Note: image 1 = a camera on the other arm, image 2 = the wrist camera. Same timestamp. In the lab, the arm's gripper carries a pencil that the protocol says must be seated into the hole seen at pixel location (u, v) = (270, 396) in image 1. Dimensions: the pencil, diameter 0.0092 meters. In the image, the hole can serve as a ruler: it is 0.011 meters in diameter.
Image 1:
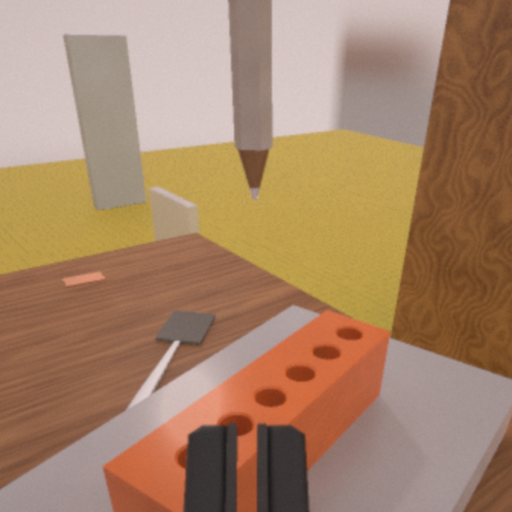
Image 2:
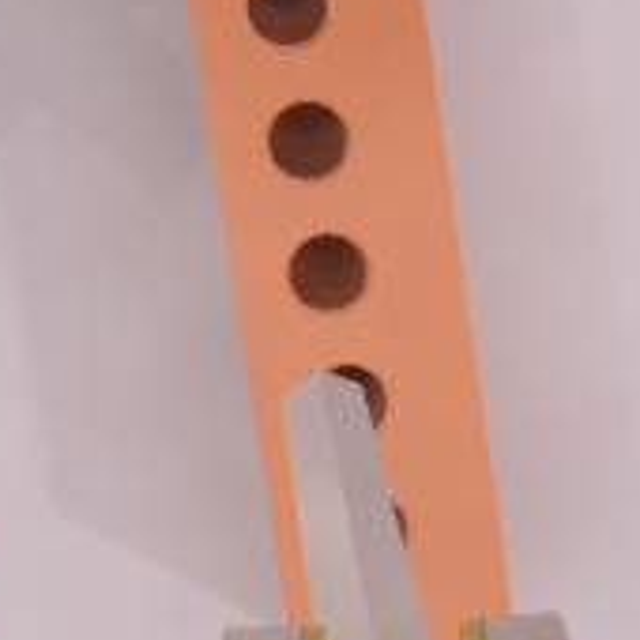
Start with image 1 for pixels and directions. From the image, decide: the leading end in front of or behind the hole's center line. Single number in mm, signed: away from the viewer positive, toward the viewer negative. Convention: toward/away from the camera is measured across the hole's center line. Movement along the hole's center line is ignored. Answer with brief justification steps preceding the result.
Image 1: leading end at (254, 199), hole at (270, 396)
Image 2: leading end at (315, 370), hole at (327, 274)
Let g be the gap along the axis, d the offset away from image 1's camera, and s the offset to the right in image 1
s ≈ -5.2 mm
In image 1 it looks 49.6 mm out along the axis: 0.8 g + 0.6 d + 0.01 s = 49.6
In image 2 it looks -2.1 mm across the axis (right is positive): 0.64 d - 0.77 s = -2.1
Solving: g = 69.2 mm, d = -9.5 mm
So: -9.5
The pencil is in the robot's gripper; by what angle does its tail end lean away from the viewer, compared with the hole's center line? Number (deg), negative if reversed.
3
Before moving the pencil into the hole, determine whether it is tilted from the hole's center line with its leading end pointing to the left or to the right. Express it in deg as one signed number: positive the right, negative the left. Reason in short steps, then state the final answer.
Leading end at (254, 199)
30 mm back along its center line: (251, 58)
If it were straight, that would be at (254, 59)
The difference has a component of 3.6 px to the left
At about 4.57 px/mm, that's 3.6 / 4.57 = 0.8 mm
Its tail end leans asin(0.8 / 30) = 2° that way, so its leading end points to the right
So: 2
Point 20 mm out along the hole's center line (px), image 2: (332, 320)
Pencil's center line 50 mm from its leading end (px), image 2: (360, 593)
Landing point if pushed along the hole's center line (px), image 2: (305, 200)
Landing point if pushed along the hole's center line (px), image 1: (255, 413)
